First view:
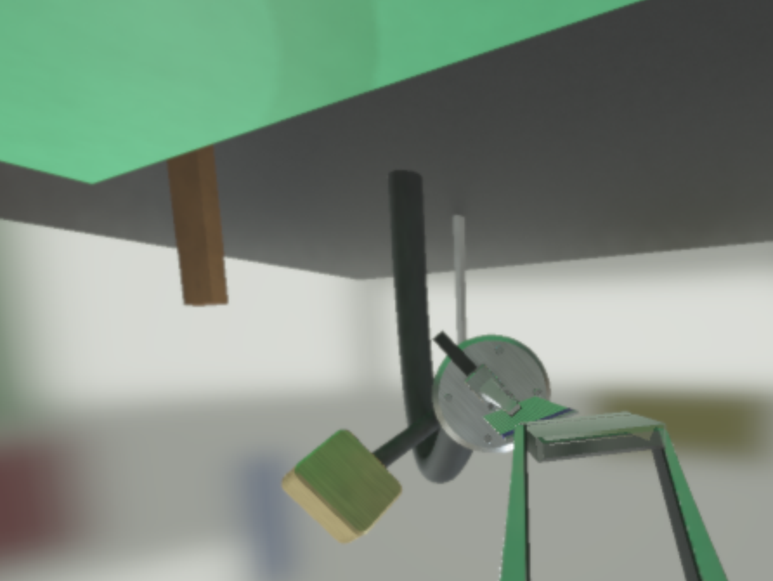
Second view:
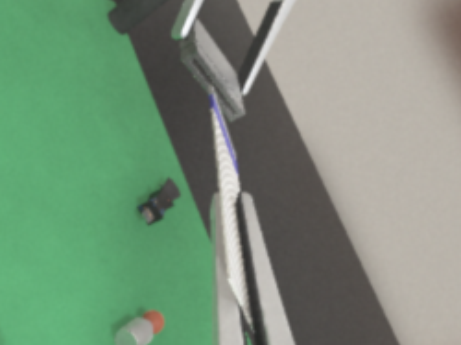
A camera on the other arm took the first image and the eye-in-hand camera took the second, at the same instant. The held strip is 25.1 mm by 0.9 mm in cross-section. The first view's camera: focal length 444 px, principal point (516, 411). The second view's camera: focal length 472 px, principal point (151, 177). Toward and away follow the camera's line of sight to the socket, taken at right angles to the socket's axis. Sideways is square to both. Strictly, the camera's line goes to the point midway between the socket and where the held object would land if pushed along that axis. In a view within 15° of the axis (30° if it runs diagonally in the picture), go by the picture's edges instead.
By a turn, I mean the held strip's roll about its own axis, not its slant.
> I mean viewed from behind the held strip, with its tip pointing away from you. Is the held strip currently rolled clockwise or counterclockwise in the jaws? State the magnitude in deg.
Counterclockwise, 23°
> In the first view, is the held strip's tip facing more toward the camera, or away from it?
Toward
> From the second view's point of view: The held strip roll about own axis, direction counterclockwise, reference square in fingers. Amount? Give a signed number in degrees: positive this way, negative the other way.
23
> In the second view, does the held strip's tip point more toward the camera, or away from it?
Away
